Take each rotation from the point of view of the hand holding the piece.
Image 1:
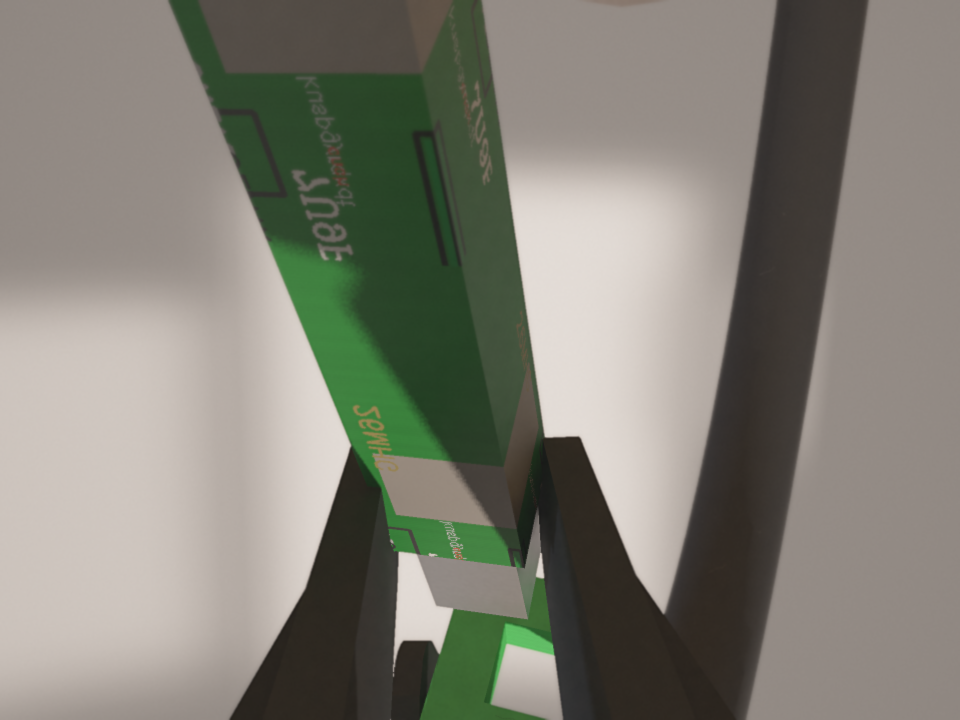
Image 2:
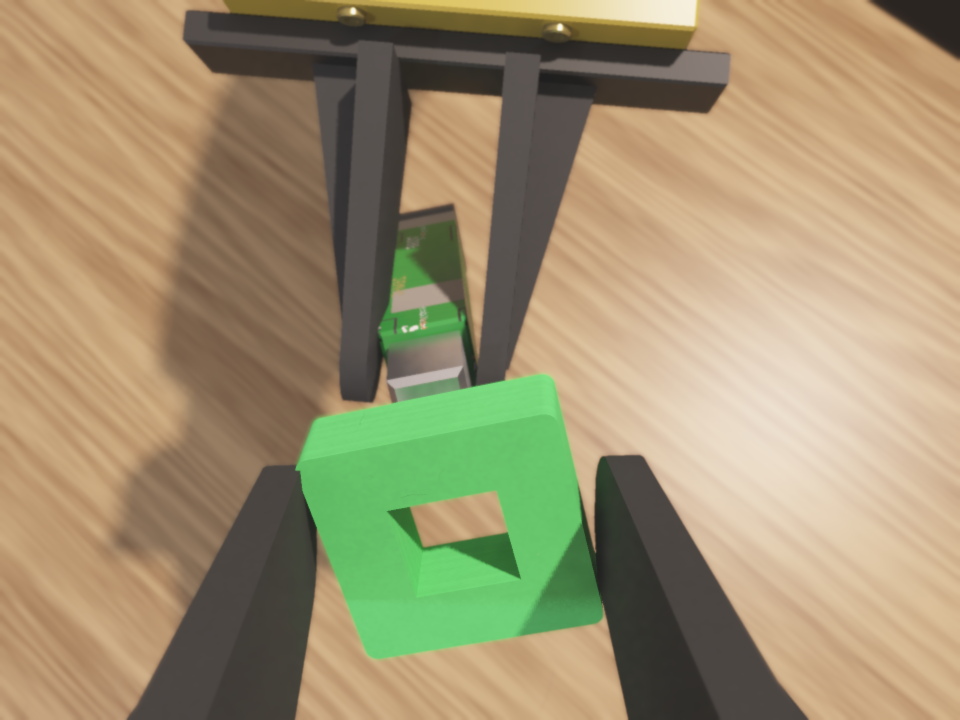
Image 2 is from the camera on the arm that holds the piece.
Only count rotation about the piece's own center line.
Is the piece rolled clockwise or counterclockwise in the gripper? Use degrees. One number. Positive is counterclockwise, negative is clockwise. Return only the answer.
13.2
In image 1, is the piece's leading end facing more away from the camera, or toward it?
toward
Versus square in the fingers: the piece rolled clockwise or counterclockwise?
counterclockwise
